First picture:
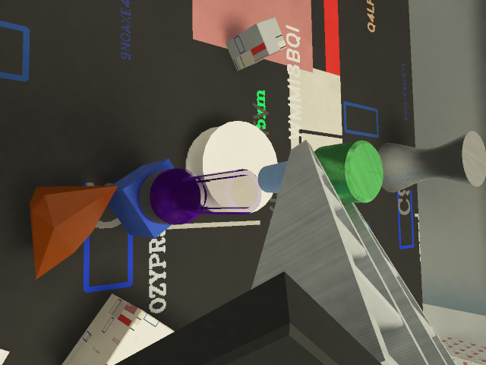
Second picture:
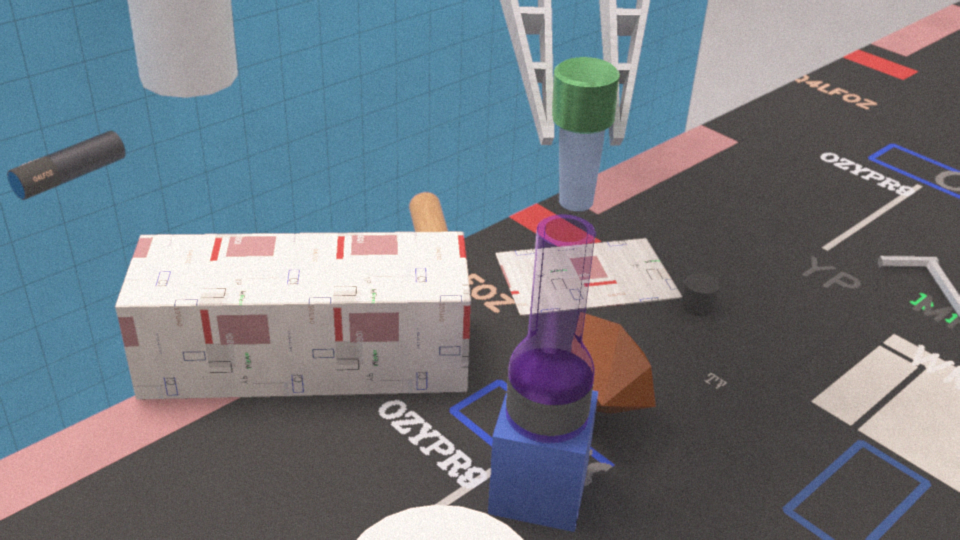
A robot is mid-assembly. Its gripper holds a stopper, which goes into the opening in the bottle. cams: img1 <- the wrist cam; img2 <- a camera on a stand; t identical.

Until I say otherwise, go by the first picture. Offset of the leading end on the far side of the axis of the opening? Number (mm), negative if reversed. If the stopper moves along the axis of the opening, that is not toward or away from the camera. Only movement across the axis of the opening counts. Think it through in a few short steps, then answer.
The first picture: leading end at (268, 179), opening at (244, 191)
The second picture: leading end at (576, 201), opening at (566, 229)
Let g be the gap along the axis, d the offset away from the first picture's camera, and s the offset downward in the first picture
s ≈ -4.2 mm
In the first picture it looks 9.8 mm out along the axis: 0.6 g + 0.8 d + 0.02 s = 9.8
In the second picture it looks 9.2 mm out along the axis: 0.84 g - 0.45 d + 0.31 s = 9.2
Solving: g = 13.6 mm, d = 2.1 mm
So: +2.1
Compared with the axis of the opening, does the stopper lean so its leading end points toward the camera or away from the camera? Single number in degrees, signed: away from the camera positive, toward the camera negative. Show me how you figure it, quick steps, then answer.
If it were straight, the stopper would be seen about 40° from end-on
It's seen about 41° from end-on
Its rear end leans 41 - 40 = 1° away from the camera, so its leading end points toward the camera
So: -1
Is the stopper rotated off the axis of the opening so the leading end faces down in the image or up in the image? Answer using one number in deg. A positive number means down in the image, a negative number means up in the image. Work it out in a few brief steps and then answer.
Leading end at (268, 179)
30 mm back along its center line: (326, 174)
If it were straight, that would be at (325, 173)
The difference has a component of 1.6 px down in the image
At about 2.95 px/mm, that's 1.6 / 2.95 = 0.5 mm
Its rear end leans asin(0.5 / 30) = 1° that way, so its leading end points up in the image
So: -1
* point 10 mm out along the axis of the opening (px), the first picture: (259, 190)
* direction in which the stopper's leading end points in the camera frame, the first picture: [-0.61, 0.05, 0.79]
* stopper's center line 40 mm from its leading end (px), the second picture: (585, 88)
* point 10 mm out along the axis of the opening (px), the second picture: (568, 204)
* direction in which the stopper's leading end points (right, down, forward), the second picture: [-0.01, 0.81, 0.59]
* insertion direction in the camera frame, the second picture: [-0.04, 0.81, 0.59]
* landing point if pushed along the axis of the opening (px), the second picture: (572, 237)
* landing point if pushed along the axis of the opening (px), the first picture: (247, 181)
